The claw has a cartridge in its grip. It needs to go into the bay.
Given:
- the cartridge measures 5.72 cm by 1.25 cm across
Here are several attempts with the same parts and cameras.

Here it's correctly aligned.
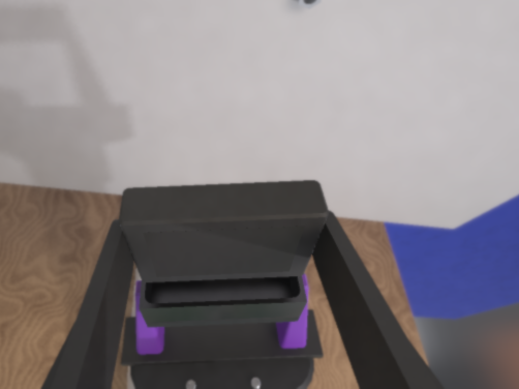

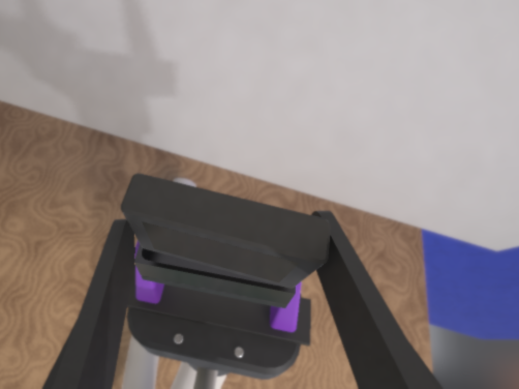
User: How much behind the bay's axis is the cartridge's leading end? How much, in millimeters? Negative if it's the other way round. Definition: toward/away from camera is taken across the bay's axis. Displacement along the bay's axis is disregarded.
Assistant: -3.4
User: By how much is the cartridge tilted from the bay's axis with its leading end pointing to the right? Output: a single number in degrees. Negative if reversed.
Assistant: -1
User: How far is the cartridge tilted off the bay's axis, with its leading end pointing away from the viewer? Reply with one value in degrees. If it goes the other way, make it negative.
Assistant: +7
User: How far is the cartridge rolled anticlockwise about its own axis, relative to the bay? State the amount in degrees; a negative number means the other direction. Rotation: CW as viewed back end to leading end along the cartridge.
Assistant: -4
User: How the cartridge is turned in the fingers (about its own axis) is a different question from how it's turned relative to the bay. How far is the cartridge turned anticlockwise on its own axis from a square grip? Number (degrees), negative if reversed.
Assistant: -17
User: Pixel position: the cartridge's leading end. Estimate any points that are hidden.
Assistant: (218, 251)
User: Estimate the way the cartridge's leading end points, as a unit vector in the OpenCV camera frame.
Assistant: [0.00, 0.51, 0.86]

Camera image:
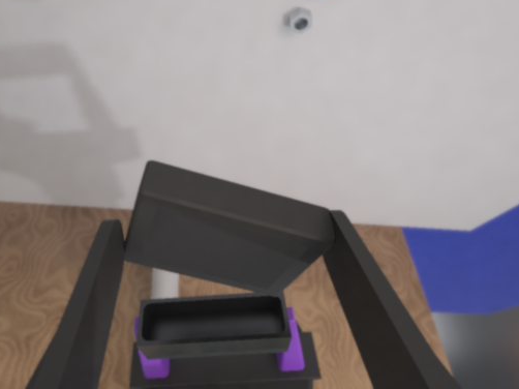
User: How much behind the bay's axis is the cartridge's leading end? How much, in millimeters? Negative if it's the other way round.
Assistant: +6.3
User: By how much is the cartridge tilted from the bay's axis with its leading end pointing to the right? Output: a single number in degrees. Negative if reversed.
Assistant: -21
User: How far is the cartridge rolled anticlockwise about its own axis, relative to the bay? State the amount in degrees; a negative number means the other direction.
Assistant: -8
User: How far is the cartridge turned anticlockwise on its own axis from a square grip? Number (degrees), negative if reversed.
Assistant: -8
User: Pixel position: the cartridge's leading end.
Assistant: (202, 263)
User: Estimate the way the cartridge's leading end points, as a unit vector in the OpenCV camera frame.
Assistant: [-0.28, 0.68, 0.68]

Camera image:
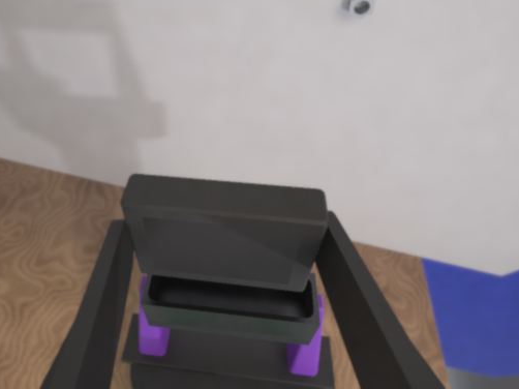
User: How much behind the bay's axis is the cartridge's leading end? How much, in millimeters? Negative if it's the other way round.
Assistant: +3.3
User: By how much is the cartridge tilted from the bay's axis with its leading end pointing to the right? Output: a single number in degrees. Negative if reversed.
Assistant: 0
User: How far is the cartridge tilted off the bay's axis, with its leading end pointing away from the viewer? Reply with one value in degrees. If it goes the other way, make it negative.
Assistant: -2
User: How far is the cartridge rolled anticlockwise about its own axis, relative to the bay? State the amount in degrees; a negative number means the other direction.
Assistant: -1
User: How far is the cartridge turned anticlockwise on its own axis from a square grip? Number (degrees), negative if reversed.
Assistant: -9
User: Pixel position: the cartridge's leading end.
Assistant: (221, 266)
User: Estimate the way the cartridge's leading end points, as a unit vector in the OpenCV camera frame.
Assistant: [0.02, 0.73, 0.68]
